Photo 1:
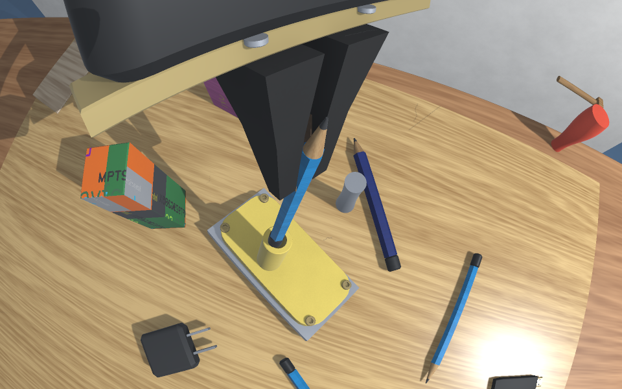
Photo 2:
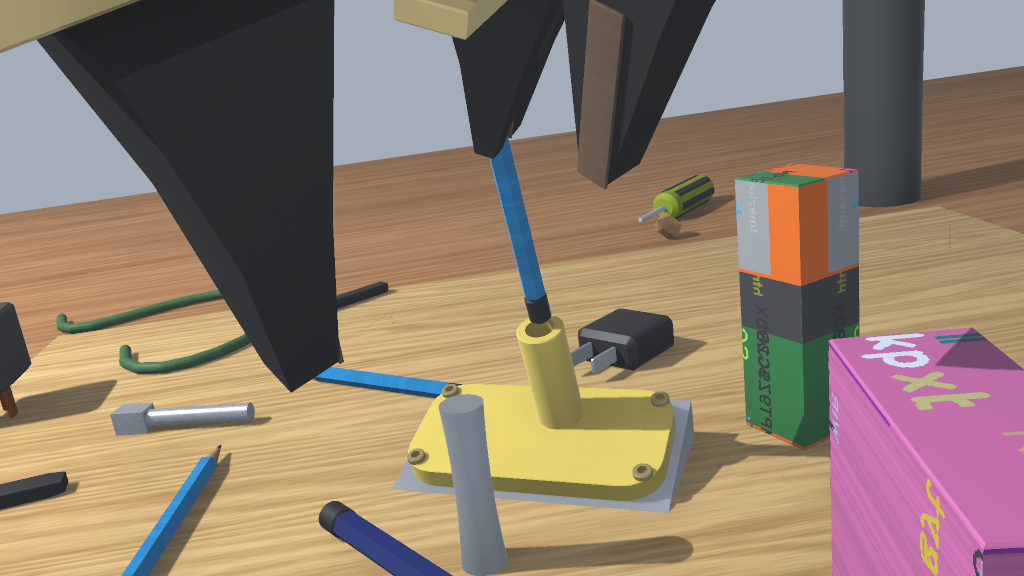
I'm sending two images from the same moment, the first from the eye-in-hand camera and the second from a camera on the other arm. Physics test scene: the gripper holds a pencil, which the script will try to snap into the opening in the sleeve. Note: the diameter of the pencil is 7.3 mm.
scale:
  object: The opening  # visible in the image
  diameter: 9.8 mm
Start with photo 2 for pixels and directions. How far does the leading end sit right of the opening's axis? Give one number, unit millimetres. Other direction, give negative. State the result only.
1.1
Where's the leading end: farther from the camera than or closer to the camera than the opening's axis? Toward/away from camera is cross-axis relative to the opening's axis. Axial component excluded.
Farther
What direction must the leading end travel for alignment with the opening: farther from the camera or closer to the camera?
Closer
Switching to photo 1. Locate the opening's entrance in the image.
x=277, y=239
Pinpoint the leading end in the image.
x=274, y=241
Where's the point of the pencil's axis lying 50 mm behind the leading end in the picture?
x=292, y=199
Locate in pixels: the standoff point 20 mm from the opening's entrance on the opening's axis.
x=283, y=225
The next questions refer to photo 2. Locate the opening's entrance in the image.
x=539, y=328
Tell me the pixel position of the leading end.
x=540, y=319
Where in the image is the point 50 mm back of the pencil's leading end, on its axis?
x=507, y=183
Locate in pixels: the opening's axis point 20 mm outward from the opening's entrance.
x=527, y=277
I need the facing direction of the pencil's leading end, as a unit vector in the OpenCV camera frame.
[0.21, 0.82, 0.54]
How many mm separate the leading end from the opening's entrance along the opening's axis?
1.7 mm
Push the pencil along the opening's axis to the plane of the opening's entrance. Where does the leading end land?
x=542, y=323
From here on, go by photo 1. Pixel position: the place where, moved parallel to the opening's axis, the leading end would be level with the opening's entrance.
x=274, y=242
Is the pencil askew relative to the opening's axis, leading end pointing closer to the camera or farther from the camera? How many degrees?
0°
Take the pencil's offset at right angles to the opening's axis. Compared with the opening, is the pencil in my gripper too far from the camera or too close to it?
It's too close to the camera.
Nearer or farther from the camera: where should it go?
farther
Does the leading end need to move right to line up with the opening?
Yes
